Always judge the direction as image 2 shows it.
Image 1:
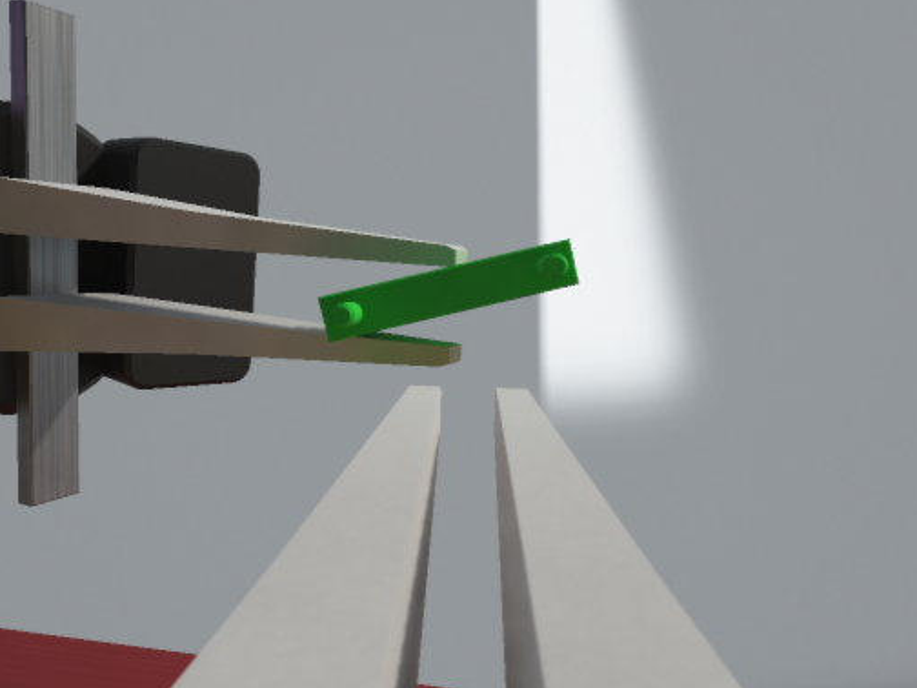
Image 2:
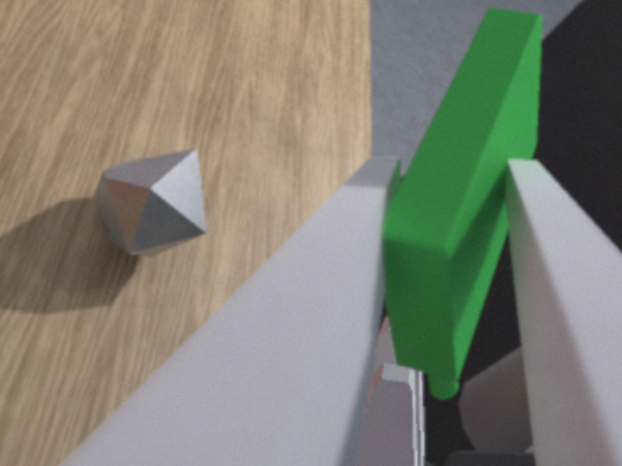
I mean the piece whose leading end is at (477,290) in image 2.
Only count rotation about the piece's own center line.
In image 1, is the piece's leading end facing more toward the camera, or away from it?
toward

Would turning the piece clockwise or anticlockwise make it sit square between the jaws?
anticlockwise
